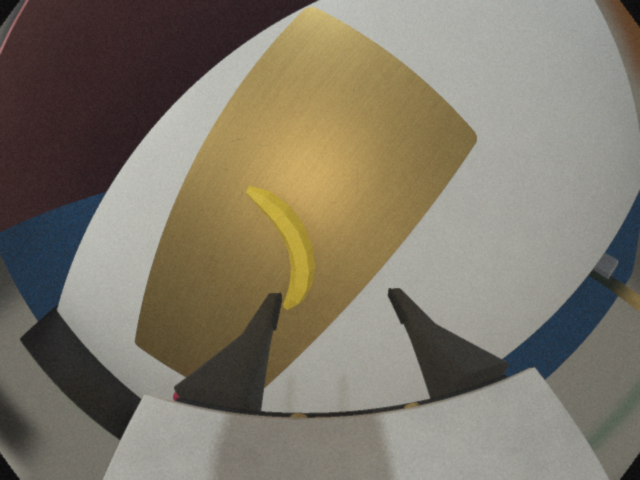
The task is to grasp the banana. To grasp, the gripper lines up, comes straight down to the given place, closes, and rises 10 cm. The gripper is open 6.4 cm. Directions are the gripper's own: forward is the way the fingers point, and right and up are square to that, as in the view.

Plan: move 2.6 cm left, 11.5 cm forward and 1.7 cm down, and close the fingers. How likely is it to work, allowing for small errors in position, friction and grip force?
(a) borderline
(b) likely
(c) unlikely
a

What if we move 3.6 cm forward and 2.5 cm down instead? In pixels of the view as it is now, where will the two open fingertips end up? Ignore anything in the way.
(290, 297) and (372, 294)

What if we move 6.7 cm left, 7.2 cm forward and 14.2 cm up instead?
(206, 92) and (281, 81)

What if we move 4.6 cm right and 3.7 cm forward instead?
(351, 266) and (430, 262)

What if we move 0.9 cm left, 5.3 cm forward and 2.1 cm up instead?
(276, 234) and (359, 231)

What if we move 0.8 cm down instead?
(283, 307) and (386, 302)

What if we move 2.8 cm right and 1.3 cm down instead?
(328, 311) and (424, 304)

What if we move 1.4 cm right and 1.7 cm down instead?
(307, 318) and (404, 312)

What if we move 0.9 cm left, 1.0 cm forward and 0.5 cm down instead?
(271, 294) and (370, 291)
